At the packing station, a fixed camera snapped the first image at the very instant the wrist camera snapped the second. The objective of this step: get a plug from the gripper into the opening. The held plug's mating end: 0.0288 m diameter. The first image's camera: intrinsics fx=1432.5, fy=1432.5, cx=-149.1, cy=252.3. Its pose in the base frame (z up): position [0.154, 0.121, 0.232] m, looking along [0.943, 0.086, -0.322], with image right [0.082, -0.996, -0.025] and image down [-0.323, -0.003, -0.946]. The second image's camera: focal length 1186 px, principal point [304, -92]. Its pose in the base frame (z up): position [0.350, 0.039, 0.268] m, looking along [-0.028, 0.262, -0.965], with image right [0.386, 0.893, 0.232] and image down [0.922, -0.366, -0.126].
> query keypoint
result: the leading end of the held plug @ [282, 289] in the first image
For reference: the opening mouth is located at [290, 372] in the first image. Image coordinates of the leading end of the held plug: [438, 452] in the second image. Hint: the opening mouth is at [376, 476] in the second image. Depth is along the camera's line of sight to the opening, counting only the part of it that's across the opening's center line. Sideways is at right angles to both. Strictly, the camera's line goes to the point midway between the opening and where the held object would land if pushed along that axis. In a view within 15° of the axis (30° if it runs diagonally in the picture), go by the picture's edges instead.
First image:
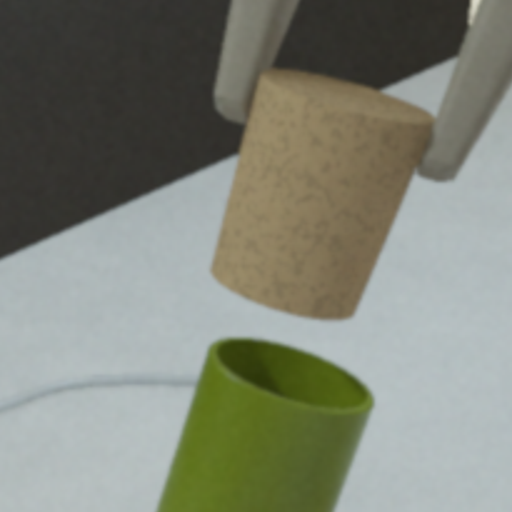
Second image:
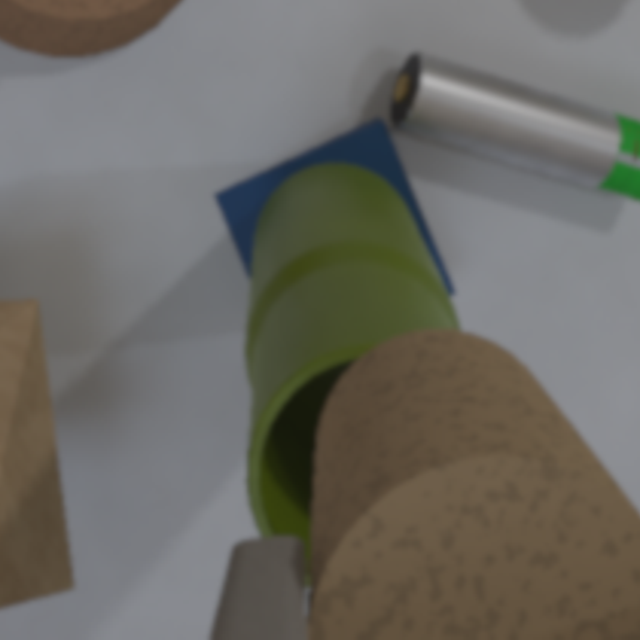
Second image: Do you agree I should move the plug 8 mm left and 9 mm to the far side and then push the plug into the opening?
Yes. It's already straight, so go ahead.
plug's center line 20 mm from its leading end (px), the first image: [316, 188]
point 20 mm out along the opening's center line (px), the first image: [323, 277]
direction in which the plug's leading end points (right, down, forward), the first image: [-0.21, 0.92, 0.33]
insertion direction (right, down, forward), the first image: [-0.21, 0.92, 0.33]
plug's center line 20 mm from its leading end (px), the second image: [467, 543]
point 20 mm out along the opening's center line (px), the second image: [390, 558]
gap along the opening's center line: 18 mm
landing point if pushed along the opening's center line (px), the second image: [419, 391]
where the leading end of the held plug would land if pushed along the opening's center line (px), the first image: [252, 377]
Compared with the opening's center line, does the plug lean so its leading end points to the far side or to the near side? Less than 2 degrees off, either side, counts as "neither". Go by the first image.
neither
